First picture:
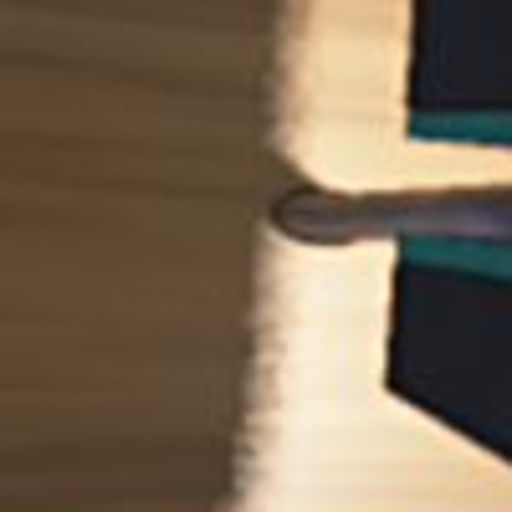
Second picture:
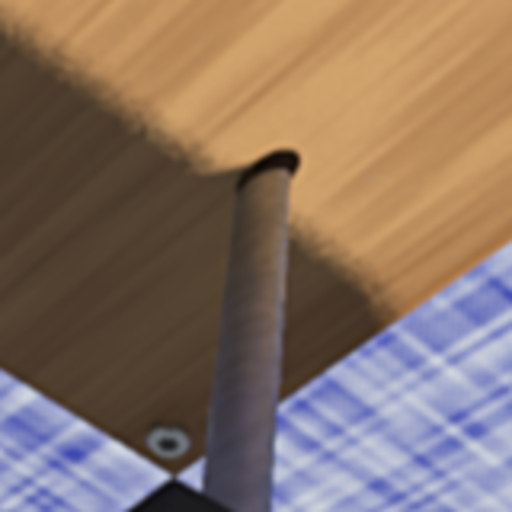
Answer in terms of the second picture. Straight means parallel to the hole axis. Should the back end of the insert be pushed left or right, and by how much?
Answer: Right, 3.9°
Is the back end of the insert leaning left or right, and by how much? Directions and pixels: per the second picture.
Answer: Left, 3.9°
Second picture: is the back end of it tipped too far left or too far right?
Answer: left
